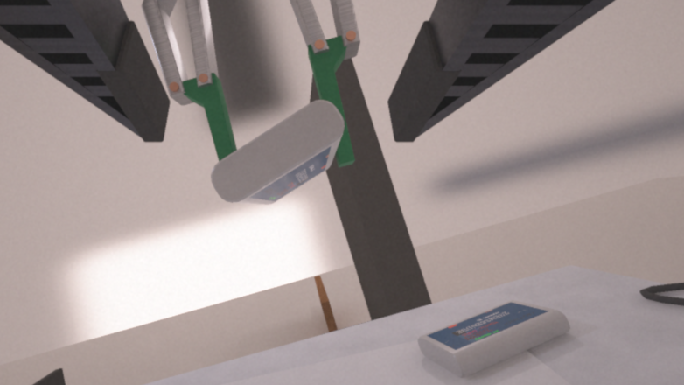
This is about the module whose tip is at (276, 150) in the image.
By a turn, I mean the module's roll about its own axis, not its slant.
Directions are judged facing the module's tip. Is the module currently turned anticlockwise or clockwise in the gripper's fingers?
anticlockwise
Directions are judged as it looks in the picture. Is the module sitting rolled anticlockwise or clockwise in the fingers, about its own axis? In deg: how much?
18° anticlockwise
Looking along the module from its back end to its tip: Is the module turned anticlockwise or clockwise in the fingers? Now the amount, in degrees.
18° clockwise
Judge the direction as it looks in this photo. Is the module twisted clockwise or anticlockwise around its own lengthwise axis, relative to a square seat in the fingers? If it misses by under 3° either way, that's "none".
anticlockwise
